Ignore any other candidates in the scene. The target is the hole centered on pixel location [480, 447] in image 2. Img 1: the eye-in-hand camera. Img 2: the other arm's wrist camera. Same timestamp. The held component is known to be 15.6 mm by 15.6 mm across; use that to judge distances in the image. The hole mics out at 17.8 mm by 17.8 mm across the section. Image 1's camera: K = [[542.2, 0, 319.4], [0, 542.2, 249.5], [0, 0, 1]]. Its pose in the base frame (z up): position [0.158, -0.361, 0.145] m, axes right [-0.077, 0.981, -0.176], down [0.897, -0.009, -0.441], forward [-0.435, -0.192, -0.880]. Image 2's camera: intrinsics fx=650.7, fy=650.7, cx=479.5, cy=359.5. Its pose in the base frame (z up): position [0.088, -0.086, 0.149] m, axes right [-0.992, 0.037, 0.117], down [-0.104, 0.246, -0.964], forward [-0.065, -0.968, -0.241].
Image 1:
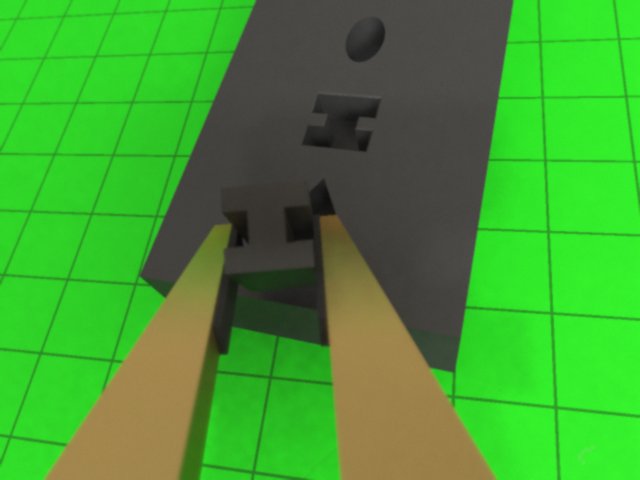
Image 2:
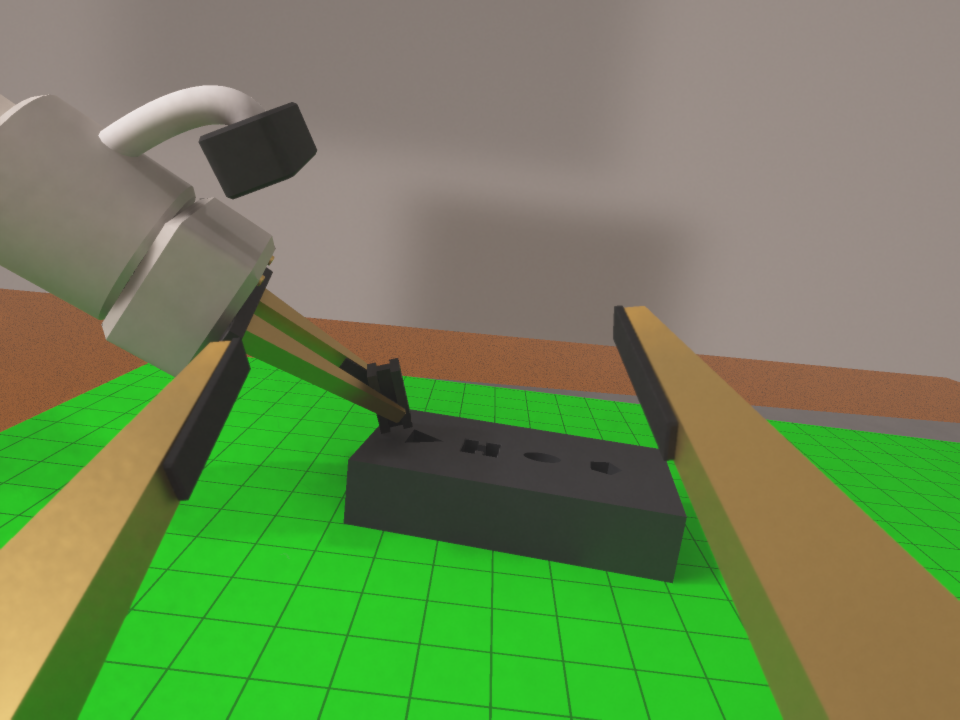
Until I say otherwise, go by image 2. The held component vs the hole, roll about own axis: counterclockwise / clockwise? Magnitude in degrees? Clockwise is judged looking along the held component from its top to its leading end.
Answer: Counterclockwise, 18°
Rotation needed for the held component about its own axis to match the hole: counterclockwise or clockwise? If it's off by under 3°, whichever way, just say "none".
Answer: Clockwise
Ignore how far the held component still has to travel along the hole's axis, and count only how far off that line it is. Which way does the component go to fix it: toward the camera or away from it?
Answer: Toward the camera, 10 mm.
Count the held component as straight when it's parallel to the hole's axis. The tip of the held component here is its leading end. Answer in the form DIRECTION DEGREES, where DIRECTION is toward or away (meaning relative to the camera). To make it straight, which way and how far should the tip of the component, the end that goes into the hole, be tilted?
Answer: toward 10
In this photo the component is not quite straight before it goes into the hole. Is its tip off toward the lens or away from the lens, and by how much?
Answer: Away from the lens, 10°
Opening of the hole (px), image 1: [341, 120]
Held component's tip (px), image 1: [282, 255]
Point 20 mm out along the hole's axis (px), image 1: [329, 65]
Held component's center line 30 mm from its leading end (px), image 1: [267, 227]
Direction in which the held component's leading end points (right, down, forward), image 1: [0.02, 0.18, 0.98]
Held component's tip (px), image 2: [396, 422]
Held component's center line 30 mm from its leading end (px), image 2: [383, 369]
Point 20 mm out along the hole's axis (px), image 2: [485, 408]
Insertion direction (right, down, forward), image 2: [-0.12, 0.96, 0.24]
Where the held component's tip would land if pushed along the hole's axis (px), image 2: [395, 431]
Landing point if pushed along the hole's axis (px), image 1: [287, 264]
